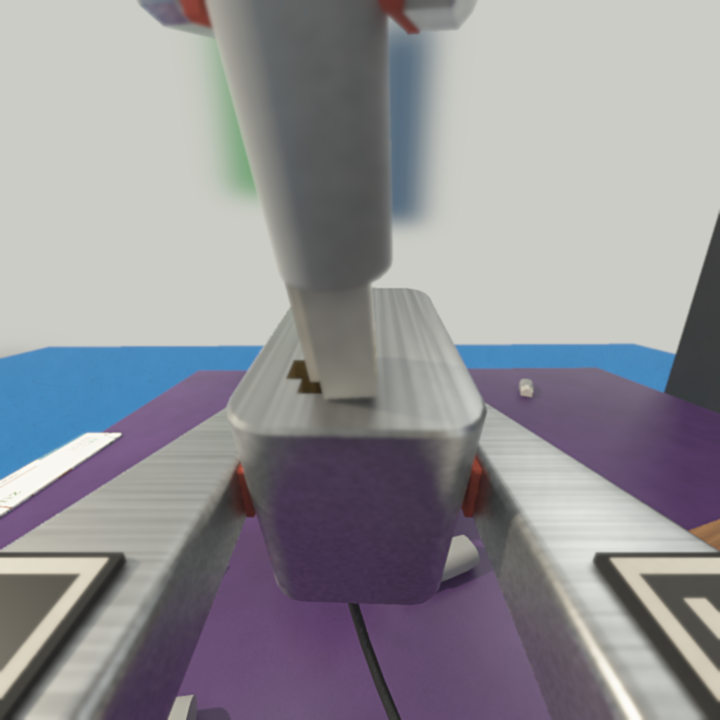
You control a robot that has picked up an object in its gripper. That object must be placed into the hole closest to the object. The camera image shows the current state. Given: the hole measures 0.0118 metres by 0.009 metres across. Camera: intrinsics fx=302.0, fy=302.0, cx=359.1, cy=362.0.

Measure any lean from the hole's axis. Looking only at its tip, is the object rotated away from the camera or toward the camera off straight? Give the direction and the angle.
Away from the camera, 8°
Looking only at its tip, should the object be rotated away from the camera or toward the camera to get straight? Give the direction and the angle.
Toward the camera, 8°
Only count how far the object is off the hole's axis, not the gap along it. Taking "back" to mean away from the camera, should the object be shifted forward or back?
back
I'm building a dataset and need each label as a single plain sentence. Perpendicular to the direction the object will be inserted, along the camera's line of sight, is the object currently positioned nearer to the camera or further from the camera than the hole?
It is positioned nearer to the camera.
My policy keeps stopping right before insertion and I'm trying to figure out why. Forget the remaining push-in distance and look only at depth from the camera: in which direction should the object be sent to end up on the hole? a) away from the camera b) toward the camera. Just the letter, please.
a
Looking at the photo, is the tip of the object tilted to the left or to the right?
To the right.
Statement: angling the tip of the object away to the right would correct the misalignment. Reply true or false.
false
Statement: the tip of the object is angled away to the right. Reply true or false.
true
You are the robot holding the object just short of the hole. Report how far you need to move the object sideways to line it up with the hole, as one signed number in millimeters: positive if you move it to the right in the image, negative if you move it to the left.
-3.4 mm
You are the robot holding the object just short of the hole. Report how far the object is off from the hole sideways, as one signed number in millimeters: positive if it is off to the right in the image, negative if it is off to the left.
+3.4 mm
